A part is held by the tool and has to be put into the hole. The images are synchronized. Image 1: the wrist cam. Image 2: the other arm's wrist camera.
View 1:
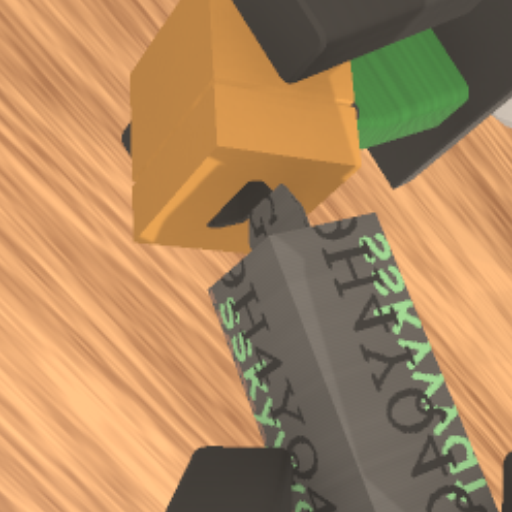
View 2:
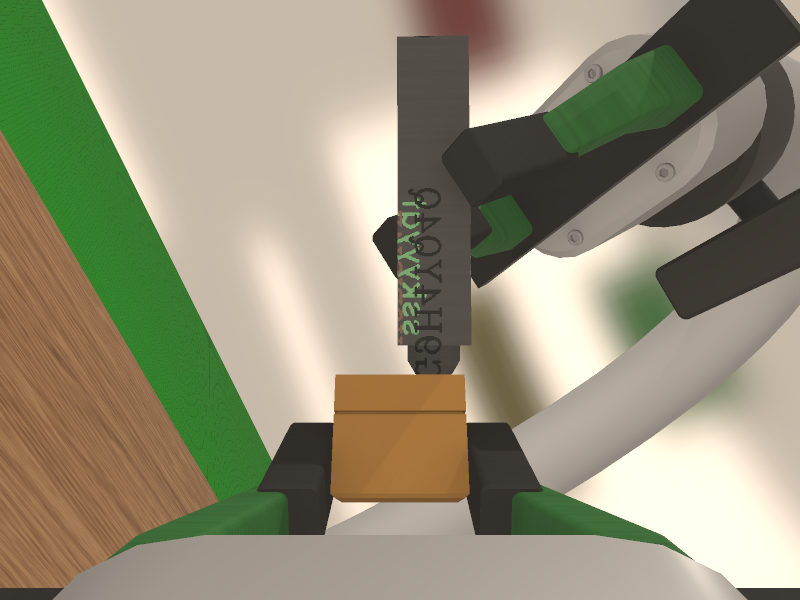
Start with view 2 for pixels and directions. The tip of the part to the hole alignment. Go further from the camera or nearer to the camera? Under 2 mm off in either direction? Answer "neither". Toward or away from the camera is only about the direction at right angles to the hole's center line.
neither
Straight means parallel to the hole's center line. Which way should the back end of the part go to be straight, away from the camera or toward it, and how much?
Away from the camera, 18 degrees.
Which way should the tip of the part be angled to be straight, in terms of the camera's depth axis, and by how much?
Toward the camera, 18°
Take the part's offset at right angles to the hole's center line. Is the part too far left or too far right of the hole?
right
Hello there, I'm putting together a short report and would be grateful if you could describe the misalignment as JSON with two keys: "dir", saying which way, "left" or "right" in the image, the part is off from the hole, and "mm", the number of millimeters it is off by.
{"dir": "right", "mm": 7}
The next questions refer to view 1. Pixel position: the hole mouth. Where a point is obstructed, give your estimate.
(242, 206)
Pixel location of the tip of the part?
(269, 198)
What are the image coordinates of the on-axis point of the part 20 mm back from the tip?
(336, 368)
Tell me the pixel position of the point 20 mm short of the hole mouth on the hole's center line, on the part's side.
(253, 375)
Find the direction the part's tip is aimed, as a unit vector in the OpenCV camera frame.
[-0.38, -0.89, 0.24]
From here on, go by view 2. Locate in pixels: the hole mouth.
(400, 384)
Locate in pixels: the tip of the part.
(433, 374)
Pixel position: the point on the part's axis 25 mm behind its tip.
(433, 261)
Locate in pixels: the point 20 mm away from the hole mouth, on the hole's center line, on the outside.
(400, 299)
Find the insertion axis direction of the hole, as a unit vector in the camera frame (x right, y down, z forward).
[0.00, 0.93, -0.37]
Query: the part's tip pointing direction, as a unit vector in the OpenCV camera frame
[0.00, 1.00, -0.06]
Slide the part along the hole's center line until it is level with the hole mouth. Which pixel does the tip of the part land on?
(434, 384)
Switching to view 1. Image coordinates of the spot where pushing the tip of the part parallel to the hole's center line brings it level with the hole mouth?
(268, 179)
